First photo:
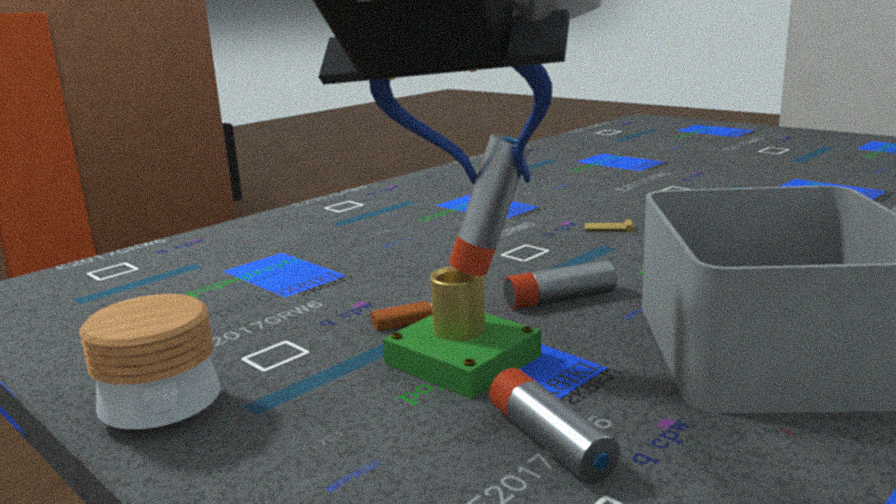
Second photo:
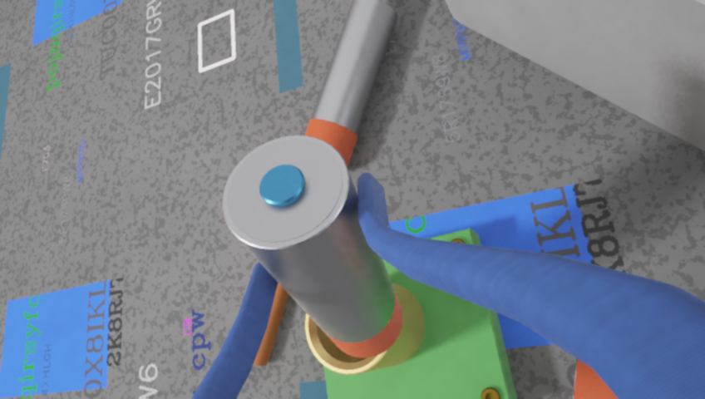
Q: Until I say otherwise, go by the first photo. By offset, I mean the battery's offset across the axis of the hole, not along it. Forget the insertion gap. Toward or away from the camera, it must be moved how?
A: Away from the camera
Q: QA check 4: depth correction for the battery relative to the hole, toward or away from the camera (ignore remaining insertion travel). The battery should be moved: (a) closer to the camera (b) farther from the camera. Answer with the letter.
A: b
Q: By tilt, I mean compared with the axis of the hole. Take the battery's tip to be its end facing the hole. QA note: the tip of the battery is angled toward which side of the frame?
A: Left
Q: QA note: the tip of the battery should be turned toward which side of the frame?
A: Right
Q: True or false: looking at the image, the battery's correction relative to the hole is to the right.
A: False
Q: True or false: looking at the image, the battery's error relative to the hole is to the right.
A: True
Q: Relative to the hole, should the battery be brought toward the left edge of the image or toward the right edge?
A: It should be brought toward the left edge.
